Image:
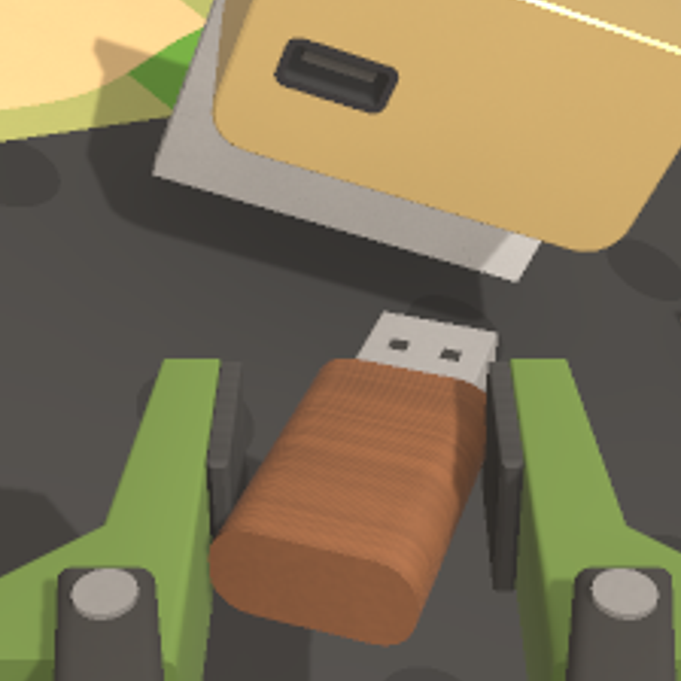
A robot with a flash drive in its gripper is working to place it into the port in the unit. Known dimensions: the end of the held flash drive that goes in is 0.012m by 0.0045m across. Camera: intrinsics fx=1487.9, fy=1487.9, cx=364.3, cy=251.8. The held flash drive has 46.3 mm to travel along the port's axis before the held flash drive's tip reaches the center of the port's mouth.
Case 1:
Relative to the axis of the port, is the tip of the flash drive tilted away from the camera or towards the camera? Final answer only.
Away

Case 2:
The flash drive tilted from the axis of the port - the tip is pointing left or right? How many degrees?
Right, 18°

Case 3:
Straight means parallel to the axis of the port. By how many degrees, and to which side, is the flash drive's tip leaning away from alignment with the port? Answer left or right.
18 degrees, right

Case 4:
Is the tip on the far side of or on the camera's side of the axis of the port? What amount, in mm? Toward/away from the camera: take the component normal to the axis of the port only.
Far side, 3 mm

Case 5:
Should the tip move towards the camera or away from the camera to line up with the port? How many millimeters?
Towards, 3 mm

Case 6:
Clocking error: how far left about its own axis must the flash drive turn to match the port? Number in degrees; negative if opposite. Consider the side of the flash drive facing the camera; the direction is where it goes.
-21

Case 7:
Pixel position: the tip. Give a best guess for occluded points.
(438, 339)

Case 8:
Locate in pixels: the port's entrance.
(336, 76)

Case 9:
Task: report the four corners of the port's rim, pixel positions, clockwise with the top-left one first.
(295, 44), (391, 75), (376, 107), (282, 77)

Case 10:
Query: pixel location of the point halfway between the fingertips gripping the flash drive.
(364, 421)

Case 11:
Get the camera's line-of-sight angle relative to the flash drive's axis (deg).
35°

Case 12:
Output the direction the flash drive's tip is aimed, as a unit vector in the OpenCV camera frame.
[0.30, -0.46, 0.83]

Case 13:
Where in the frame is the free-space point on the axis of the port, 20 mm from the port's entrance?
(337, 169)

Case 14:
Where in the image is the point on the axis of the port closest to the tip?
(339, 322)

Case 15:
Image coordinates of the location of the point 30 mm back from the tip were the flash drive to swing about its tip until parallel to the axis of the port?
(459, 574)

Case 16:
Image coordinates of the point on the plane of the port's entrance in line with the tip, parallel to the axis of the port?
(417, 92)
